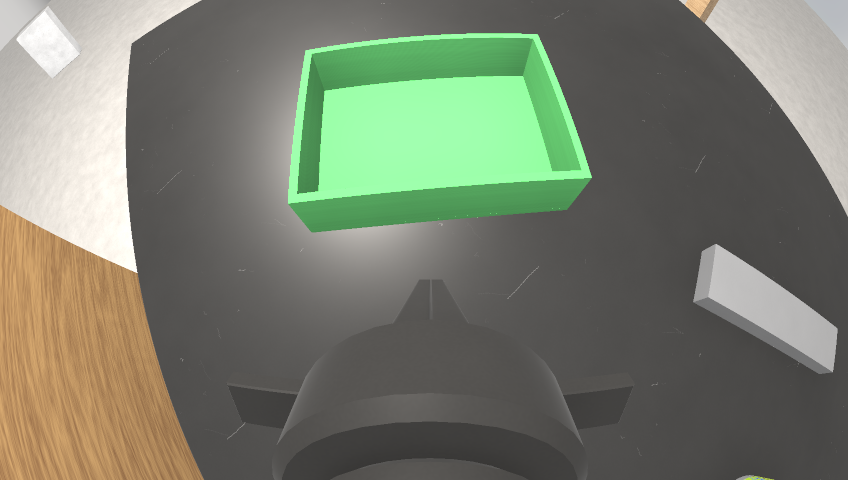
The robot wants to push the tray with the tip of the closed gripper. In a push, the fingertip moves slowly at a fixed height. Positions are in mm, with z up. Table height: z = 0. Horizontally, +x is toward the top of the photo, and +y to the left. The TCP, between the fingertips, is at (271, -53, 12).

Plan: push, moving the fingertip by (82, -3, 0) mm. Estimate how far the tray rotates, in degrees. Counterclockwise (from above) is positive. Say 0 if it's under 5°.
0
